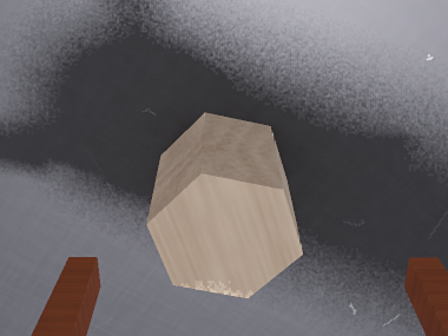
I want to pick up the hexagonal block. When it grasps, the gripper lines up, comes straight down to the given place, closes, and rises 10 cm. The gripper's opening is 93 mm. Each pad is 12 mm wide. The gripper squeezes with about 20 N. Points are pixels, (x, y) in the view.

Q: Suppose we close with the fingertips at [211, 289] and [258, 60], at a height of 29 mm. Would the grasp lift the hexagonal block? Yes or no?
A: Yes
